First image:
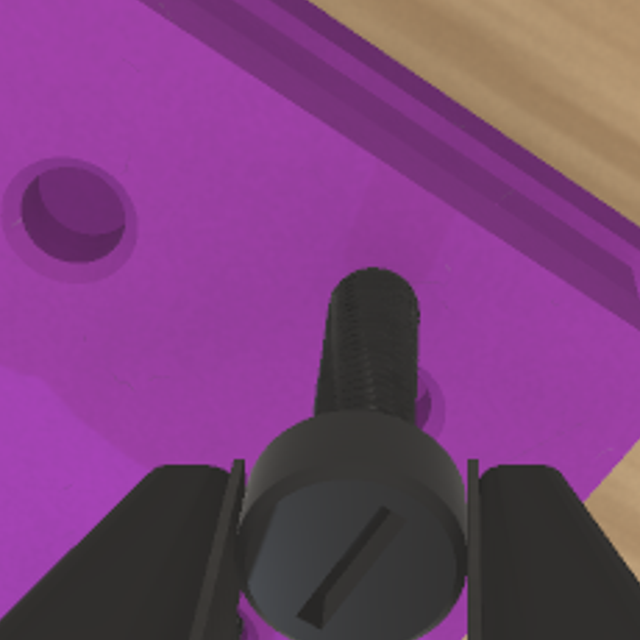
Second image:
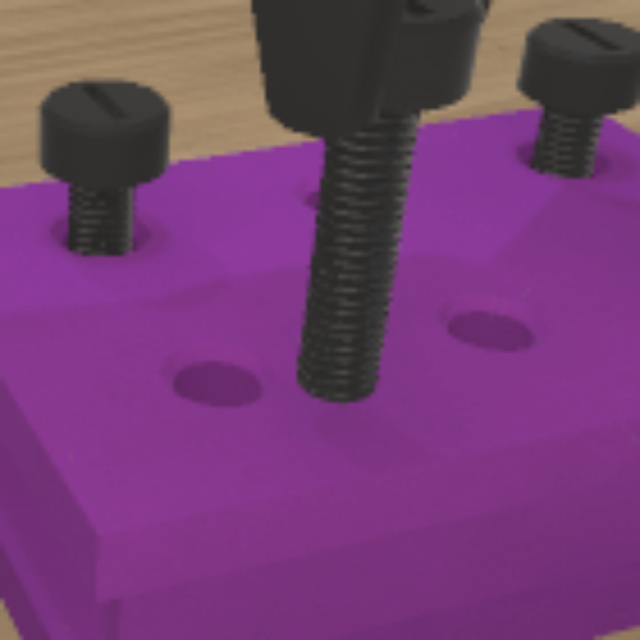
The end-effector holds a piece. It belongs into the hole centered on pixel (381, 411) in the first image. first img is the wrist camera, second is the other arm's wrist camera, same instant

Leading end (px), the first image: x=374, y=306
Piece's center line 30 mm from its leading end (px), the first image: x=357, y=493
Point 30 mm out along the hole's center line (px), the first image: x=365, y=606
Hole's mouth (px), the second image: x=218, y=374
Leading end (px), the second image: x=335, y=382
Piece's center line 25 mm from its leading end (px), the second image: x=369, y=148
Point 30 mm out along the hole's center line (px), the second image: x=244, y=102
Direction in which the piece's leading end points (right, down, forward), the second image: [0.01, 0.83, 0.55]
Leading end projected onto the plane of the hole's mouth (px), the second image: x=331, y=414
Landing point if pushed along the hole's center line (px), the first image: x=376, y=288

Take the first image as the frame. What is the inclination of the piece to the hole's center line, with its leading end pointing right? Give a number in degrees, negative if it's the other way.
0

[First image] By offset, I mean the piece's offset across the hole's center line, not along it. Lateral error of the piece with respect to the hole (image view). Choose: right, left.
Left

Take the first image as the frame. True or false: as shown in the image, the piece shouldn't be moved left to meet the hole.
True

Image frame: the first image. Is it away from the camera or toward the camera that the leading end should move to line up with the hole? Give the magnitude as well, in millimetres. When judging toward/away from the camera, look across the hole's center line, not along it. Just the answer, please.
Away, 12.5 mm

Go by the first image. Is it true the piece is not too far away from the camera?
Yes
